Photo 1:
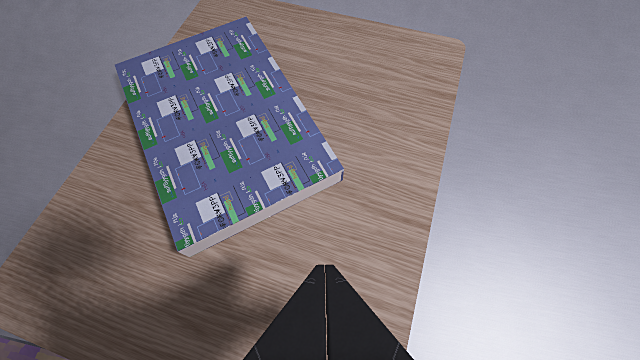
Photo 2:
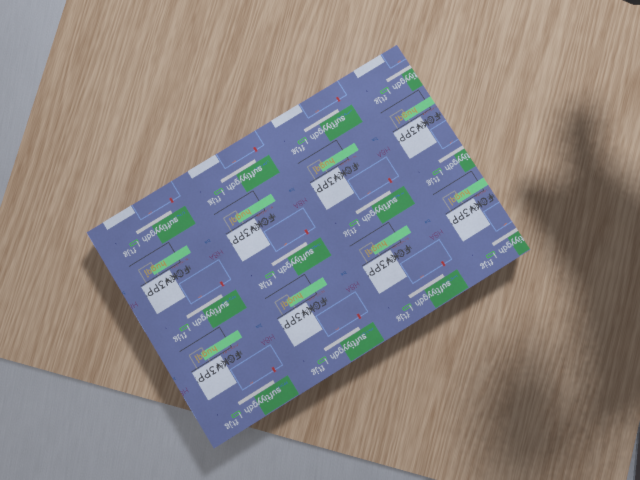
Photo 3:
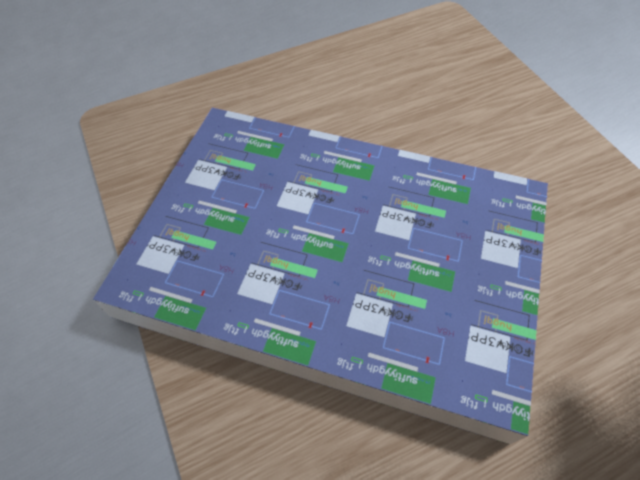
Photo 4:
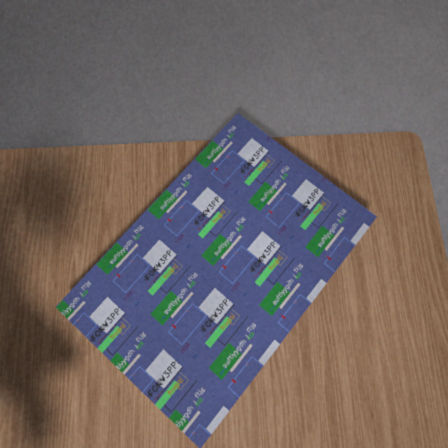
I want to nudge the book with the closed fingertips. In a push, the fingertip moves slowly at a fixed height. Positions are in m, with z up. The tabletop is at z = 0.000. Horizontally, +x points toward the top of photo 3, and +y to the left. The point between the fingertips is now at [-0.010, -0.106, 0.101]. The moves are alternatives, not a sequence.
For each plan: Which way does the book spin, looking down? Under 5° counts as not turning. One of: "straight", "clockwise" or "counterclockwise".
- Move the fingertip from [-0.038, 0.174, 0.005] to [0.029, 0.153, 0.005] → clockwise
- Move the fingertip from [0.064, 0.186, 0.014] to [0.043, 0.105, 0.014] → straight
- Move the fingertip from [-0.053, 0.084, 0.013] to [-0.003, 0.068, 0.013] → straight
